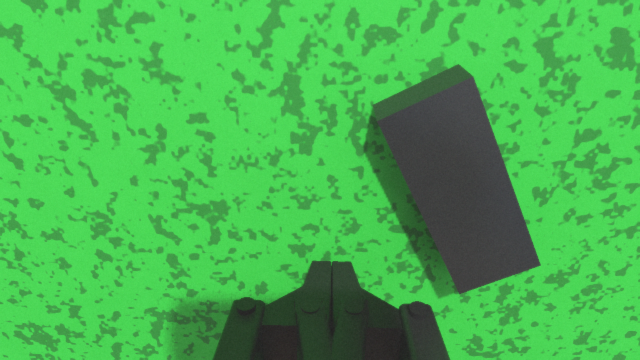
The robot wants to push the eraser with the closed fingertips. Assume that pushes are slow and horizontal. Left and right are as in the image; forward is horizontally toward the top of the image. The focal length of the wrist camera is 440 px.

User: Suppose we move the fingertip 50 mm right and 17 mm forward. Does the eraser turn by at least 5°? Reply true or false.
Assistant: true
